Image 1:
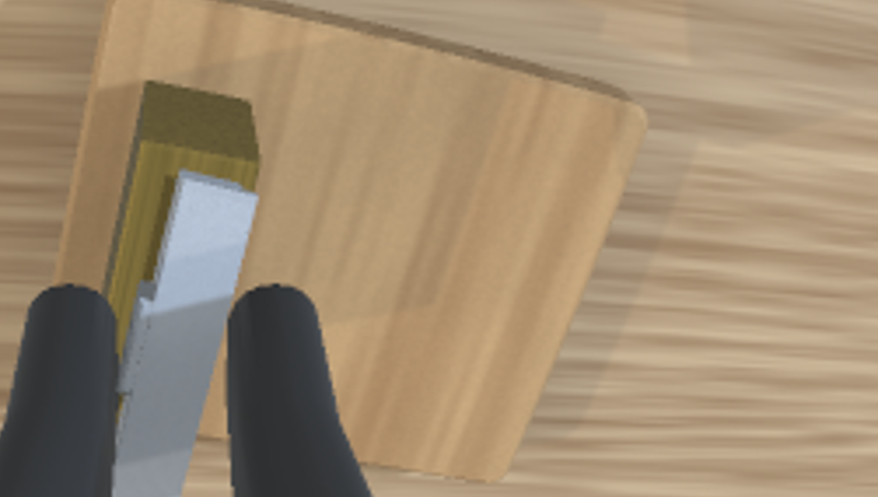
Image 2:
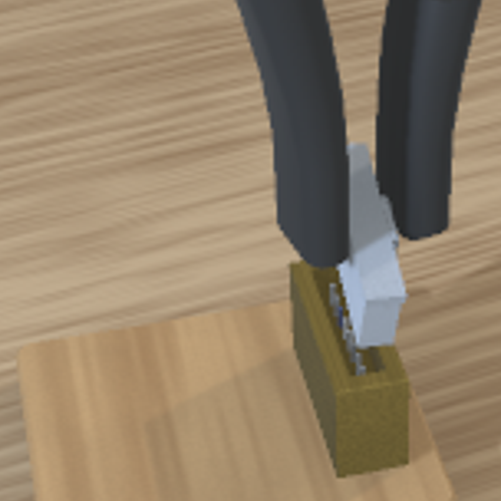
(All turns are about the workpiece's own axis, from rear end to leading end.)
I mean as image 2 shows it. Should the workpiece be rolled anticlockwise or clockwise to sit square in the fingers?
Anticlockwise

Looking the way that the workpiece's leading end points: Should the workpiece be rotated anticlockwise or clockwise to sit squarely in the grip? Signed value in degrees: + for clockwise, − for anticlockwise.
-14
